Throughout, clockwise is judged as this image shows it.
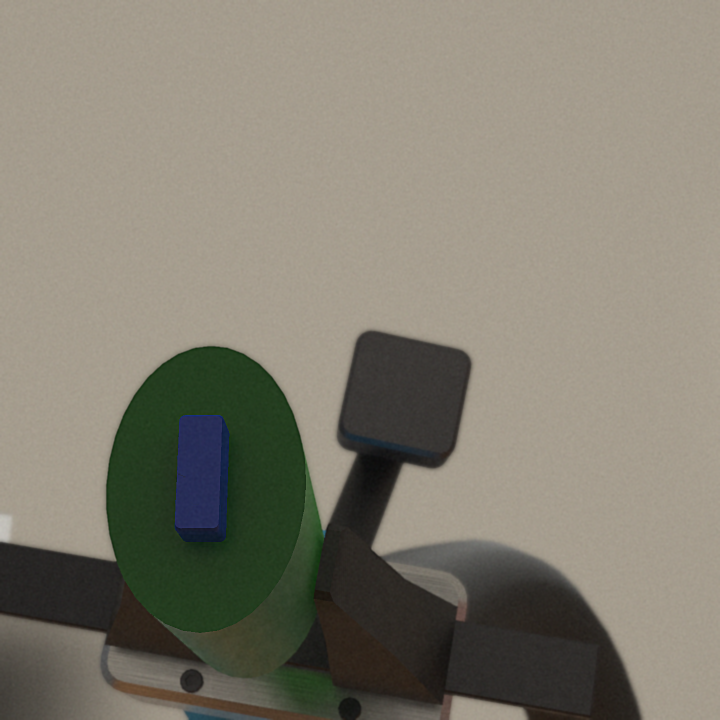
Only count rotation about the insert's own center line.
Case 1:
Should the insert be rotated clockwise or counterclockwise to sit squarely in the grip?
Clockwise
